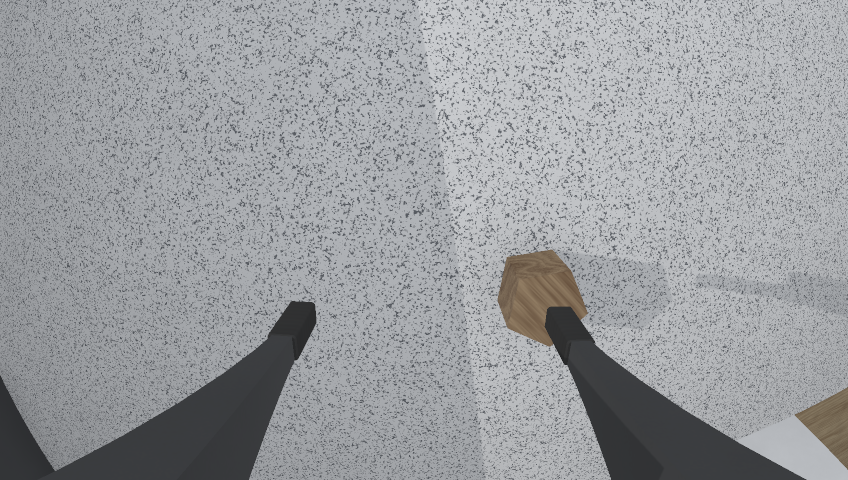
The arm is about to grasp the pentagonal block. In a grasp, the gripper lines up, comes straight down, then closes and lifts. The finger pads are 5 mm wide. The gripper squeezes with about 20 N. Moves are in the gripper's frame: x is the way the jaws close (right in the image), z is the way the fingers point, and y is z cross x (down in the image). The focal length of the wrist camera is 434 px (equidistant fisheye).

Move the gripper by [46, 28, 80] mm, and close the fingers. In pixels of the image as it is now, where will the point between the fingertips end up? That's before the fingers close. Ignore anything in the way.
[517, 298]

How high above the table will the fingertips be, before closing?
21 mm

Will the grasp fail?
No.

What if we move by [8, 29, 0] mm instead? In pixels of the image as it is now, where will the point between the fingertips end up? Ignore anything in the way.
[452, 391]

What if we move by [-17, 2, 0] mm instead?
[378, 321]
